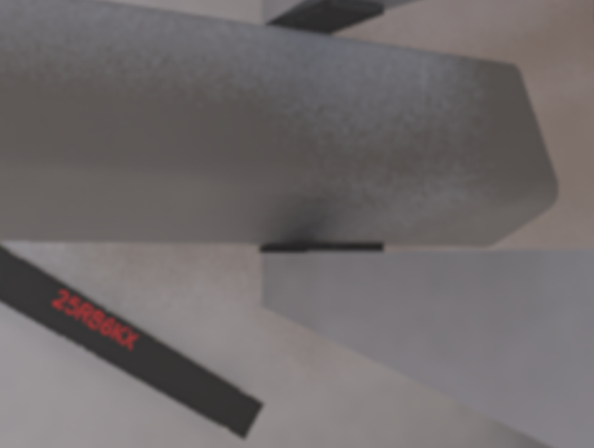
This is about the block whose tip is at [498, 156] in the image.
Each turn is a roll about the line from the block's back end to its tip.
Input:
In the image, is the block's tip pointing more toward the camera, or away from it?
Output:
away

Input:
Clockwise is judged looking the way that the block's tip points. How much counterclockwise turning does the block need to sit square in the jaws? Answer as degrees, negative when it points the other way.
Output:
-23.5
